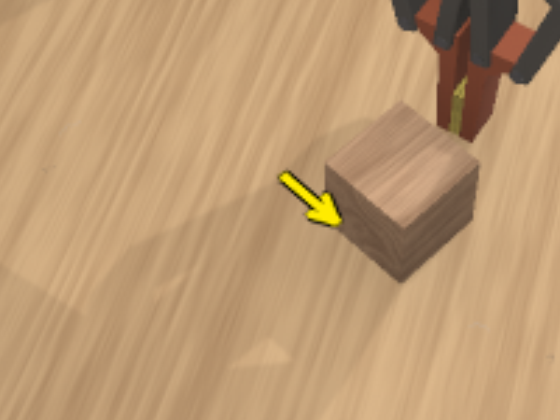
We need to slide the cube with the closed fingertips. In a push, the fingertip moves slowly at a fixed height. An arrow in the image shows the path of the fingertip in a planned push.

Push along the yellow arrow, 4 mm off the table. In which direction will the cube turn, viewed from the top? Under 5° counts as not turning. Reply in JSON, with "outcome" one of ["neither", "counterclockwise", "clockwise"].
{"outcome": "counterclockwise"}
